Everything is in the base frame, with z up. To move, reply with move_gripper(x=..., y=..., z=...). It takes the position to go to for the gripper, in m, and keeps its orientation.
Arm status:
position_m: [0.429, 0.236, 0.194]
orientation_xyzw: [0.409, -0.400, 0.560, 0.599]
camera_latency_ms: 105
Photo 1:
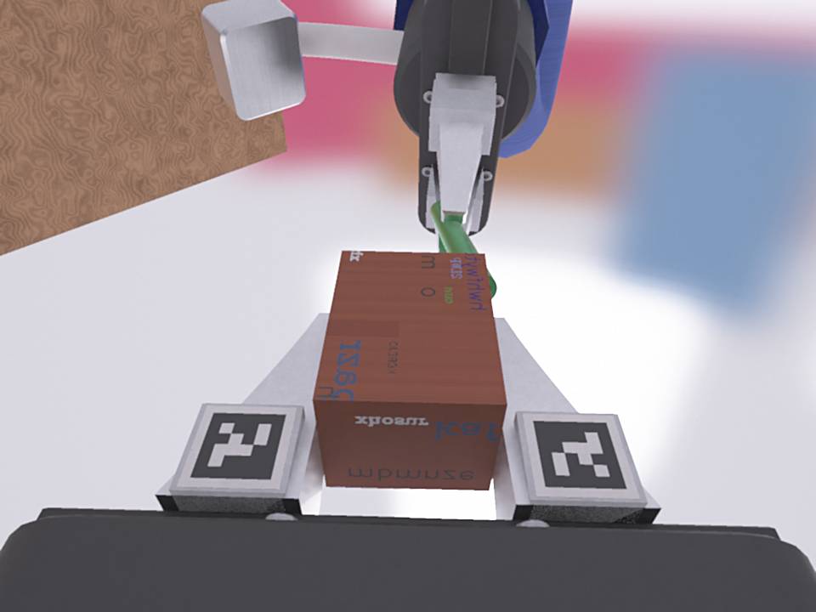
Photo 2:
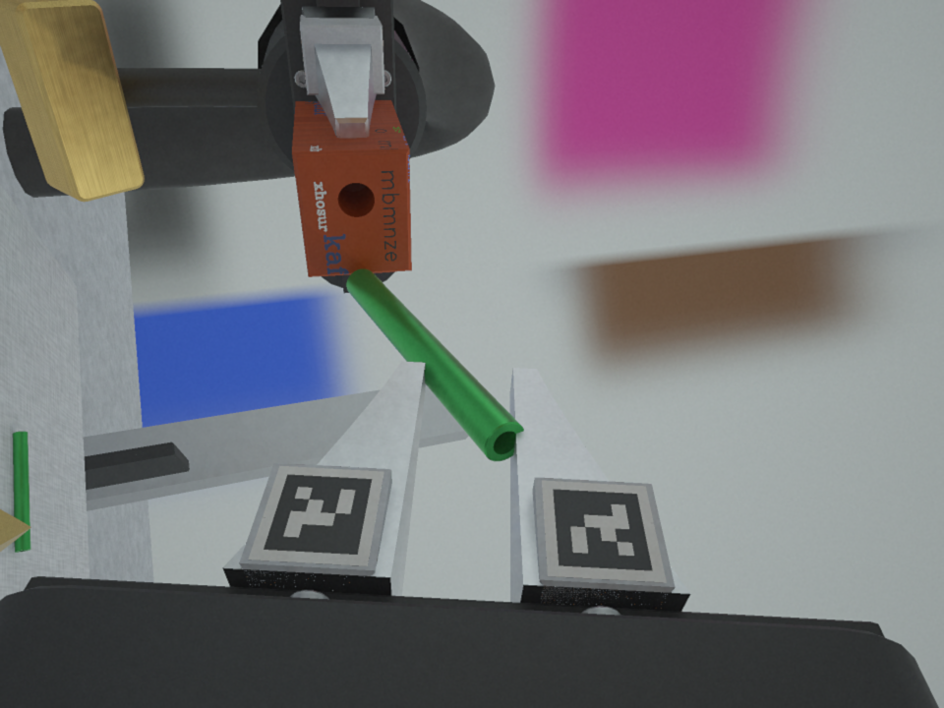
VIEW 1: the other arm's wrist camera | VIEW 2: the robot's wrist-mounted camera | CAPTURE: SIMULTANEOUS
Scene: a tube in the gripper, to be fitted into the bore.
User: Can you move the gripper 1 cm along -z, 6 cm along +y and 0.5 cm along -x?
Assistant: move_gripper(x=0.424, y=0.296, z=0.184)
